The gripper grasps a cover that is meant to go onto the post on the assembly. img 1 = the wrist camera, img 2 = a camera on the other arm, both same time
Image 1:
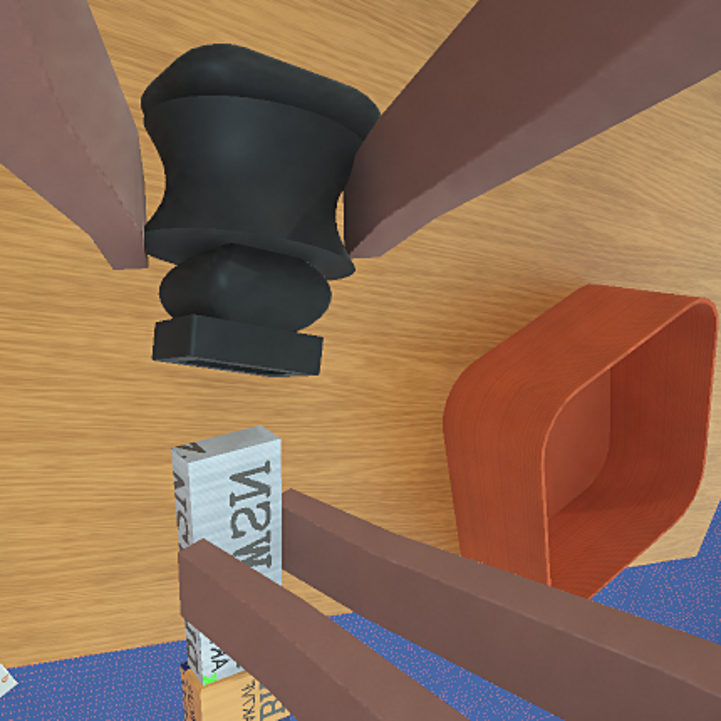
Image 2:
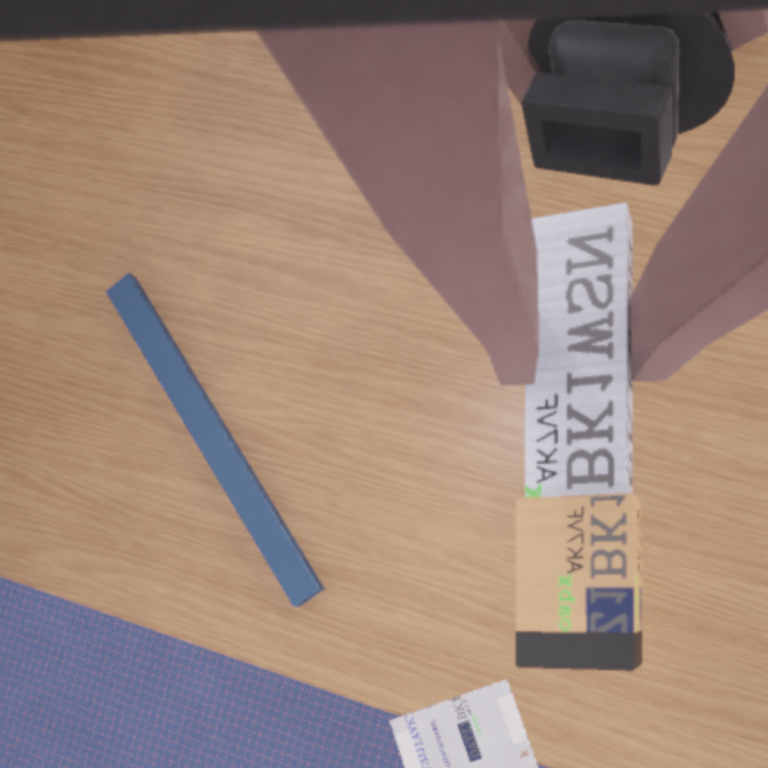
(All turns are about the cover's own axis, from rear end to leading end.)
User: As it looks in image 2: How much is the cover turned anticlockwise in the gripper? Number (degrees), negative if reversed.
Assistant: -27
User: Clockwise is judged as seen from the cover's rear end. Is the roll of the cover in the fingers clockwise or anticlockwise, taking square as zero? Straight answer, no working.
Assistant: anticlockwise
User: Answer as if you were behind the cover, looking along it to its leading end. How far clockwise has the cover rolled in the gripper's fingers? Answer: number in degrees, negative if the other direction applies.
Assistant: -27
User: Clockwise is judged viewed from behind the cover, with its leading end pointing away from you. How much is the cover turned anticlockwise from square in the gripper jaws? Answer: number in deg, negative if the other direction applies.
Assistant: +27
